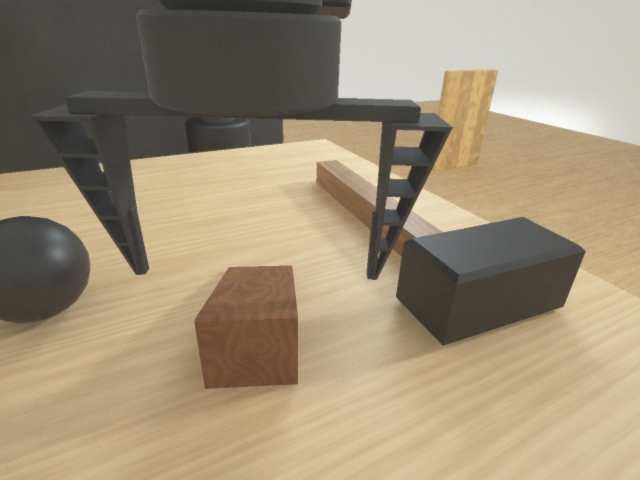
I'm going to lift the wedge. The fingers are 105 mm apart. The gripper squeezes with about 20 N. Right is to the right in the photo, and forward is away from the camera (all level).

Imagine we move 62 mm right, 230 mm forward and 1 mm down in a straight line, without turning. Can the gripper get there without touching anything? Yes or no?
Yes
